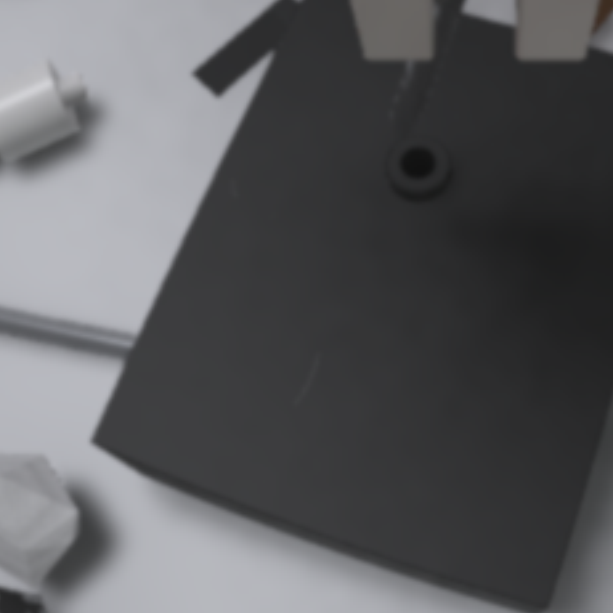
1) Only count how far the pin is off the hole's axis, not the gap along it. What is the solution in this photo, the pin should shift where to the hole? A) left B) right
B

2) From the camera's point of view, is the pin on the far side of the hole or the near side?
The near side

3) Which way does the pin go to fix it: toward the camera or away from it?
Away from the camera, 5 mm.

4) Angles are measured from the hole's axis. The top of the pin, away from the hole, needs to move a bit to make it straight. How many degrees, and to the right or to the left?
13° to the left

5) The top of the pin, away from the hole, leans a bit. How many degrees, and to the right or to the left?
13° to the right
